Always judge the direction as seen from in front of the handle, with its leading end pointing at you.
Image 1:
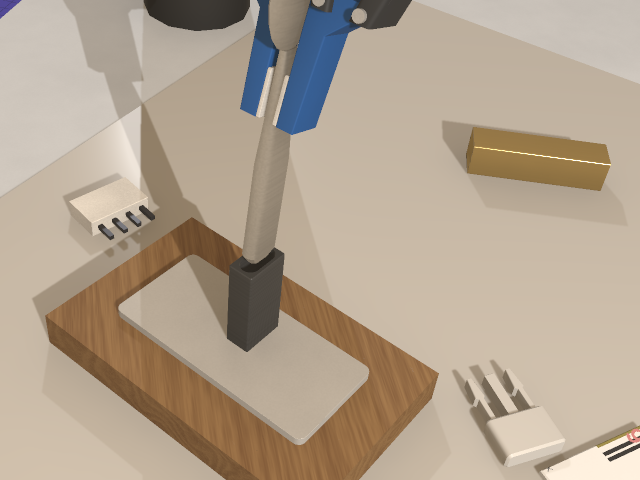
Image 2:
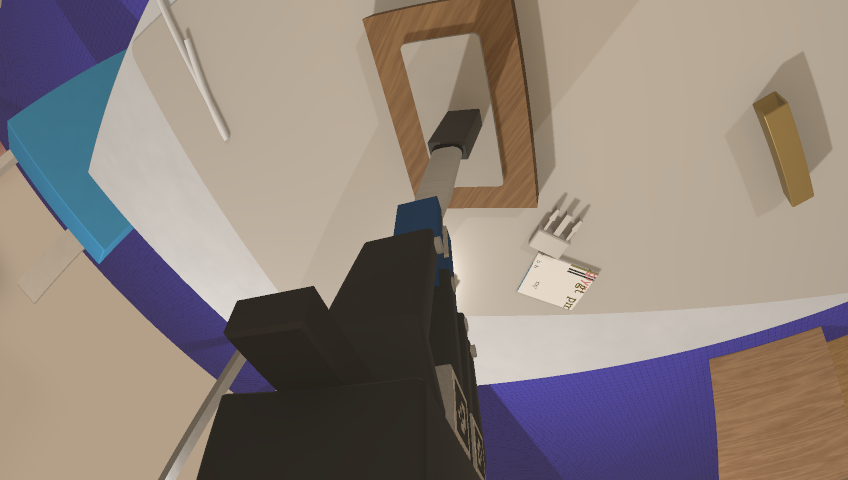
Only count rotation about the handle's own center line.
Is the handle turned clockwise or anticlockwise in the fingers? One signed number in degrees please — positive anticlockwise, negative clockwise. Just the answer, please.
0
